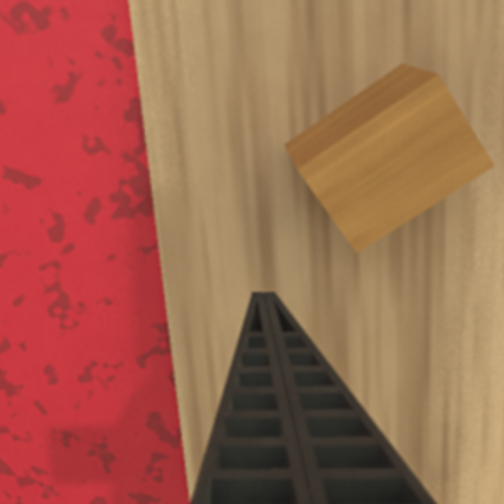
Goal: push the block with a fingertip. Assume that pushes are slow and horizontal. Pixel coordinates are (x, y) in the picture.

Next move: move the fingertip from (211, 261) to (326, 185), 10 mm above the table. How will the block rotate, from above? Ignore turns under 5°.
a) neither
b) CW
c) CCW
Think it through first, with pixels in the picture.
In the picture, it goes mostly right.
The center of mass is at (380, 154).
The push's line passes through the center of mass.
Pushing right, through the center of mass, slides it with almost no turn.
Answer: a
